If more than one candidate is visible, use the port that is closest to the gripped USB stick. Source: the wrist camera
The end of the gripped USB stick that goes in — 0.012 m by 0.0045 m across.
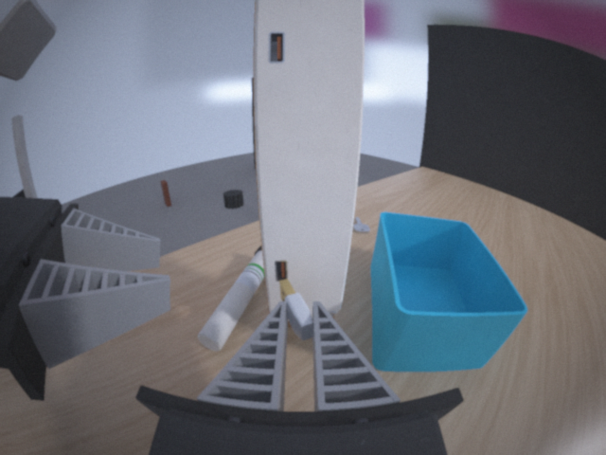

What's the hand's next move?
Tilt the gripped USB stick's rear end 17° left, pivoting on its tip. Move the gripped USB stick 1 mm left and 6 mm to the near side. Then slide it straight in.
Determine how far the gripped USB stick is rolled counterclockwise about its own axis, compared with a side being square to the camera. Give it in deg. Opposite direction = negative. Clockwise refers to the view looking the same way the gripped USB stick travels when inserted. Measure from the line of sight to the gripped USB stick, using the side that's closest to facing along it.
-17
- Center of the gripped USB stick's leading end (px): x=284, y=288
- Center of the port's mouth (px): x=281, y=271
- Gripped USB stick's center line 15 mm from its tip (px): x=294, y=308
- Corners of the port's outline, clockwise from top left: x=276, y=261, x=285, y=261, x=286, y=280, x=277, y=280
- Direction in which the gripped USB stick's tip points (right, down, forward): [-0.38, -0.43, 0.82]
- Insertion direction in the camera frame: [-0.09, -0.46, 0.88]
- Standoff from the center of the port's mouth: 7 mm
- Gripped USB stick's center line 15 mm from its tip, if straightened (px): x=285, y=310
